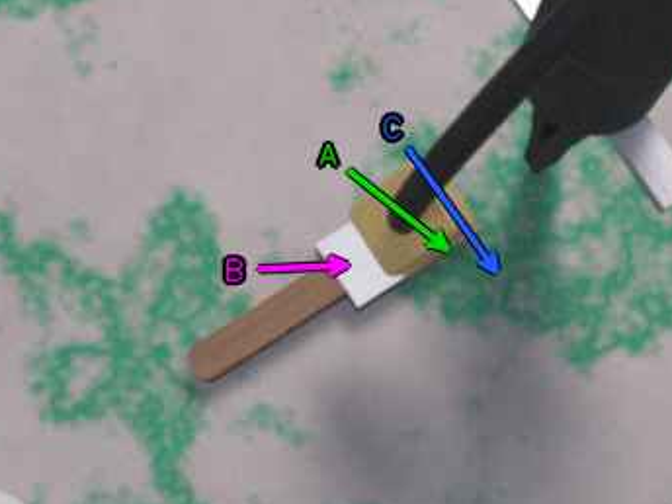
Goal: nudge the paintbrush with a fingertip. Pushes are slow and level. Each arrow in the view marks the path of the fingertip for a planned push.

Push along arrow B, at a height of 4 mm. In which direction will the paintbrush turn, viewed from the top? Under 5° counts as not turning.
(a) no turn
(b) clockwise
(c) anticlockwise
a
